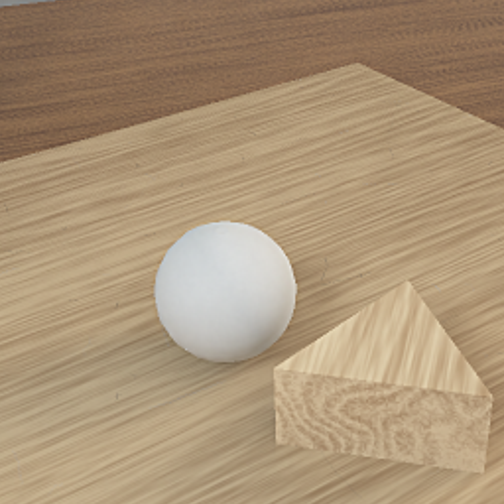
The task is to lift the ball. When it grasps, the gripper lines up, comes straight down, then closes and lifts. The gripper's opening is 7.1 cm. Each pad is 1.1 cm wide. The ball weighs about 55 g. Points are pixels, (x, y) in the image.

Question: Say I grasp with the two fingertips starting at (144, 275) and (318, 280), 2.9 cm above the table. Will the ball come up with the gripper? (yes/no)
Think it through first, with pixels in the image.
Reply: Way in: clear.
The fingers overlap it by 2.7 cm from their tips.
Width at the pads: 5.5 cm
Once gripped, the pads press on it about 15° from head-on.
Weight: about 55 g
Center of mass: (225, 292), 0.8 cm horizontally from the middle of where it's gripped
The pads can hold that.
Answer: yes
